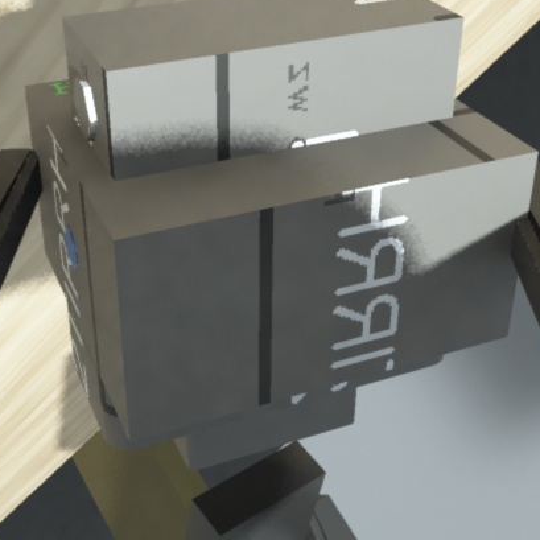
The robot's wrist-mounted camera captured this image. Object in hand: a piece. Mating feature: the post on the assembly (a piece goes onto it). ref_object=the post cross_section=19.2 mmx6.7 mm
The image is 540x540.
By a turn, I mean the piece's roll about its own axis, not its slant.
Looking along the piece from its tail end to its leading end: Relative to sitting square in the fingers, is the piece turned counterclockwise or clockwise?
Counterclockwise
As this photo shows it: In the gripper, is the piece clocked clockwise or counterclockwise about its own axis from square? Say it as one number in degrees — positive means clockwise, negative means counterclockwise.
-23.8
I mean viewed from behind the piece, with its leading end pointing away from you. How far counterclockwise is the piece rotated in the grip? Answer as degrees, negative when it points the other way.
23.8
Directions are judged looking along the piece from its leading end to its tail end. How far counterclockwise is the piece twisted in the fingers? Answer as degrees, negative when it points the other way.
-23.8
